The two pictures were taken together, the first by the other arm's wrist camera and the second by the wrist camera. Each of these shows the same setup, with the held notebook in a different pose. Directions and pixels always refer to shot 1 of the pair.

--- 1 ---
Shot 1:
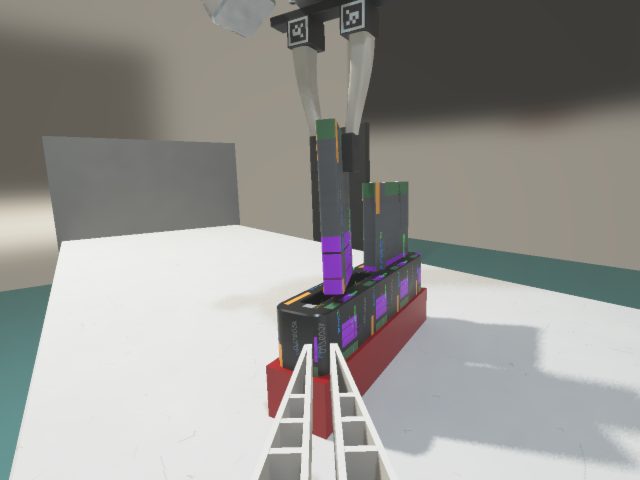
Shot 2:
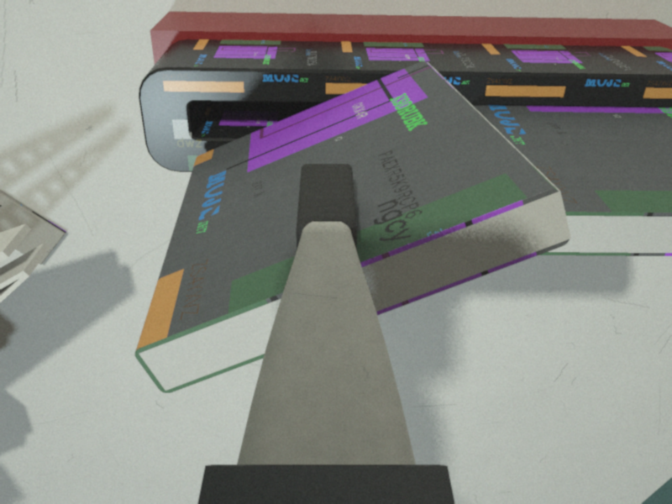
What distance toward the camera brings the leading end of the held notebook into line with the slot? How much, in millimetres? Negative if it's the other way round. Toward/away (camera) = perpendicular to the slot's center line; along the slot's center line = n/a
0.2
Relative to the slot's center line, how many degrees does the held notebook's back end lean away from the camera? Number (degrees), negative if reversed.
5
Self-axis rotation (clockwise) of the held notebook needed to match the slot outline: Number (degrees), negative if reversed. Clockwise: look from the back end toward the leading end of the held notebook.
23
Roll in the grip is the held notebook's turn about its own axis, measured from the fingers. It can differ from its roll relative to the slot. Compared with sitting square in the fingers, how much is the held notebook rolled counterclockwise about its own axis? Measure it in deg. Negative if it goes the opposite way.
22
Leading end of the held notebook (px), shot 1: (340, 281)

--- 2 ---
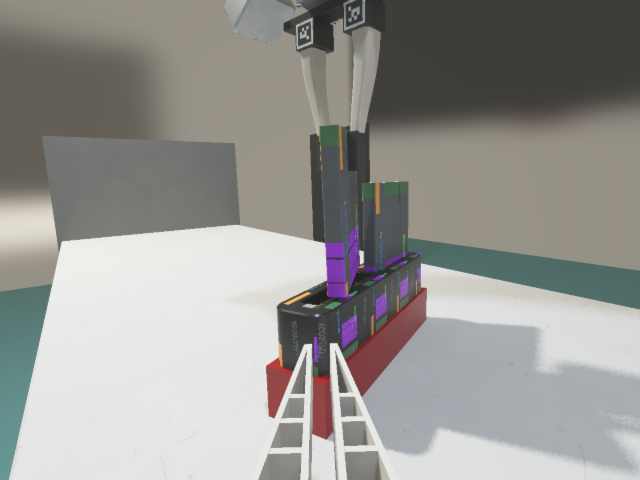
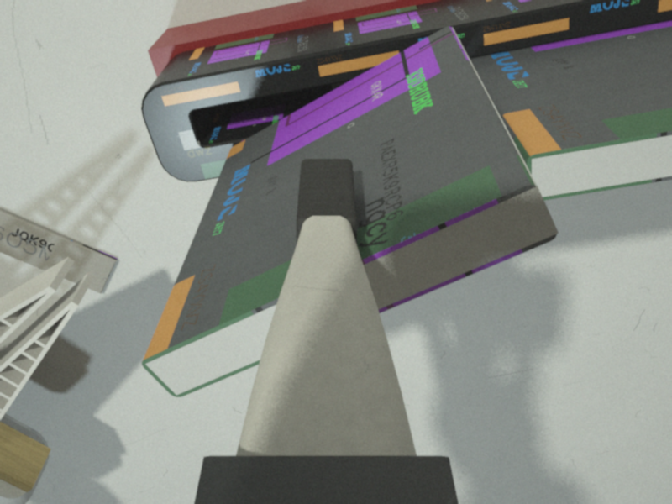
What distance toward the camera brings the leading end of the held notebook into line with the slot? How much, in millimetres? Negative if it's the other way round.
7.7
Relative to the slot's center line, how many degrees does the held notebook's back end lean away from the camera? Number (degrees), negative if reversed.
-2
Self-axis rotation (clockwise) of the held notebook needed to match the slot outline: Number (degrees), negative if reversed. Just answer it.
20
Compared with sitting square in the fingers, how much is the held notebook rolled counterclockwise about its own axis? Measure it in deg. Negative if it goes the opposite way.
31
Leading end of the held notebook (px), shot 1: (346, 277)

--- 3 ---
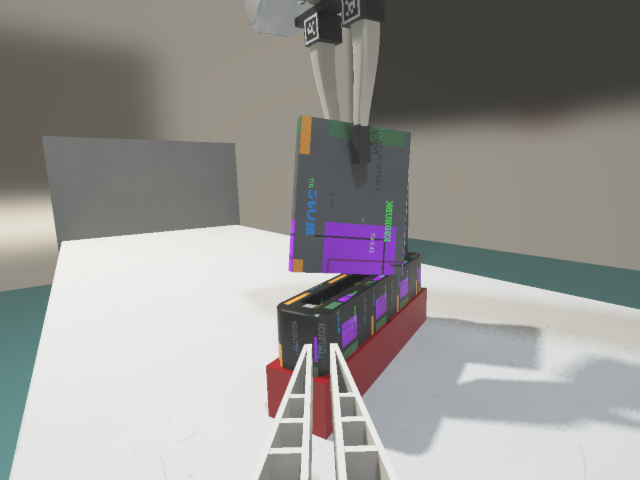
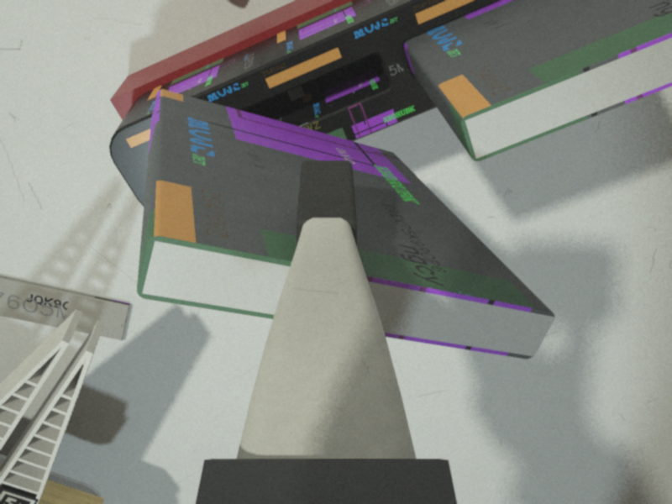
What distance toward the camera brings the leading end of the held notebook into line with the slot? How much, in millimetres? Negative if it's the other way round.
-1.2
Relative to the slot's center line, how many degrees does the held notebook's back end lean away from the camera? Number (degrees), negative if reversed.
8
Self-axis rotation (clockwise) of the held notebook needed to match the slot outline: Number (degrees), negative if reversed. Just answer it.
-42
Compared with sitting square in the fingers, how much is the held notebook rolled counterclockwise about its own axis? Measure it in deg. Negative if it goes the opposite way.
-20
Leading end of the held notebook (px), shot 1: (346, 272)

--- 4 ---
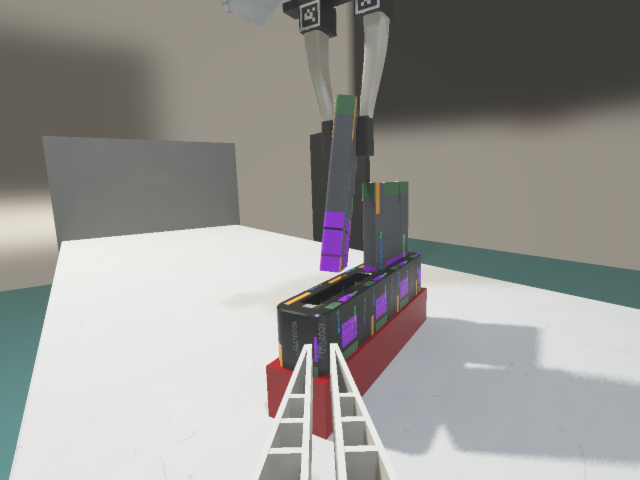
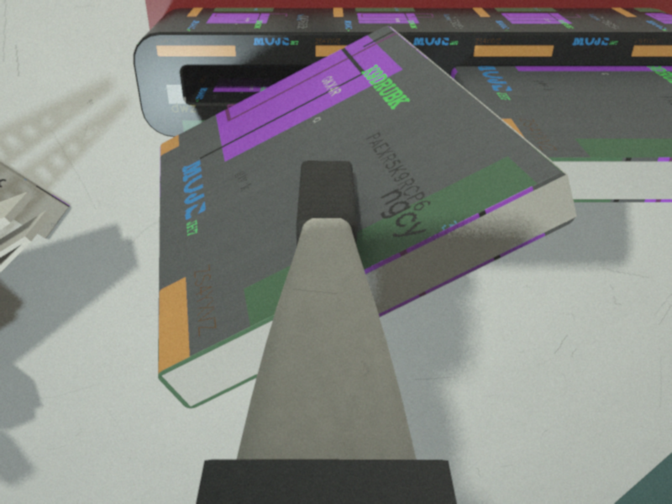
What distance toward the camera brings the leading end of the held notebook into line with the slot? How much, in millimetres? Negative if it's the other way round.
-6.5
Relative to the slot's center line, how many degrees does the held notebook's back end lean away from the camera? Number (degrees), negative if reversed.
10
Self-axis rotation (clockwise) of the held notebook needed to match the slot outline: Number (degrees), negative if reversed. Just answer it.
24
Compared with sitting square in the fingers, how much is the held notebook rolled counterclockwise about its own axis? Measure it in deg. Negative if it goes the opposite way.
24
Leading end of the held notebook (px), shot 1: (335, 268)

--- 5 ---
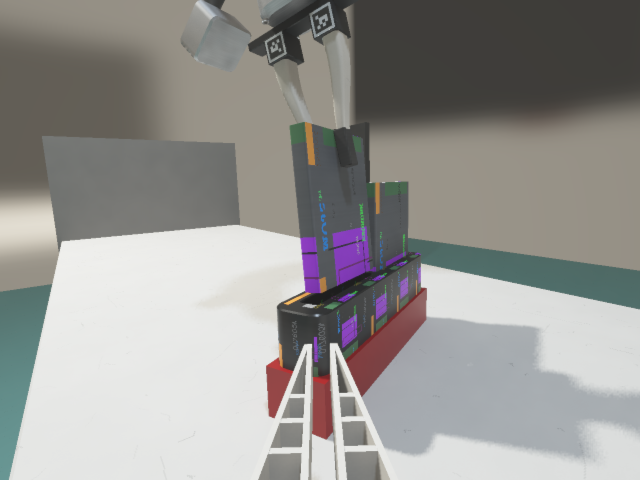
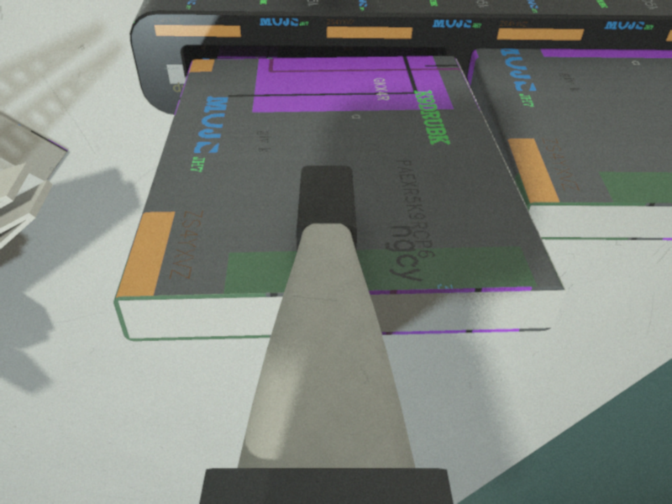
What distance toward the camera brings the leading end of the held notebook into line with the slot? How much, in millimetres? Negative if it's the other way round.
2.2
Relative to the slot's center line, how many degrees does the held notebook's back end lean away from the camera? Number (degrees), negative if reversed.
4
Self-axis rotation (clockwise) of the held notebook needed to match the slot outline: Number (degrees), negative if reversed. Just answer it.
1
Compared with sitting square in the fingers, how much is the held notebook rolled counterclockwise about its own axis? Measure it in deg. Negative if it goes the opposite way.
0
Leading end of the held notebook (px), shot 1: (343, 278)
